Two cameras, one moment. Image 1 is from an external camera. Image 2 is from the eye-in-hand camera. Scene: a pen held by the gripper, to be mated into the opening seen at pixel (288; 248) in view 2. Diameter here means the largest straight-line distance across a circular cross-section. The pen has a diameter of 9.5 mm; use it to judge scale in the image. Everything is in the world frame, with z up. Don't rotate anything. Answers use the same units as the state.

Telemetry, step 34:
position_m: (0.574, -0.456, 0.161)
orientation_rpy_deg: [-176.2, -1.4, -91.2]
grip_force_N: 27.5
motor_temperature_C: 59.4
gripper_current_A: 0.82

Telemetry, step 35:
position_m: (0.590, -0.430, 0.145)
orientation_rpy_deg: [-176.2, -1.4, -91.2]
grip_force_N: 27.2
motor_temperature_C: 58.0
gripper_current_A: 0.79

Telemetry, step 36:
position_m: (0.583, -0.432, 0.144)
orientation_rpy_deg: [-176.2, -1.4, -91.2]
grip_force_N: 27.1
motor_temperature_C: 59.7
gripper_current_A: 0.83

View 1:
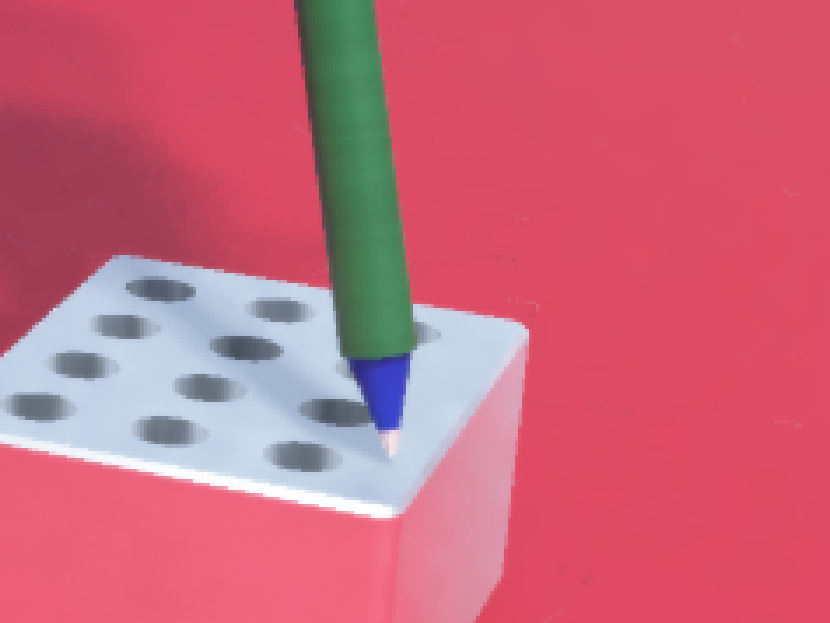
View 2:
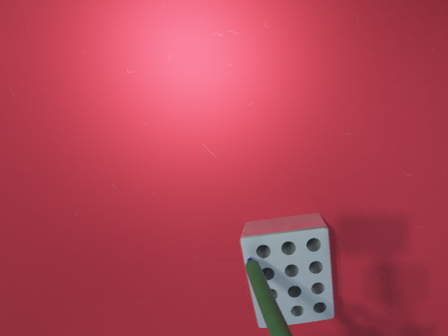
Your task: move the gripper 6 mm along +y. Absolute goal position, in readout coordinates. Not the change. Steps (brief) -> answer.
Now at (0.583, -0.432, 0.144)
Move by (0.000, 0.006, 0.000)
x: 0.583 + 0.000 = 0.583
y: -0.432 + 0.006 = -0.426
z: 0.144 + 0.000 = 0.144
So: (0.583, -0.426, 0.144)

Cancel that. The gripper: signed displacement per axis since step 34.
(0.009, 0.024, -0.017)

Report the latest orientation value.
[-176.2, -1.4, -91.2]
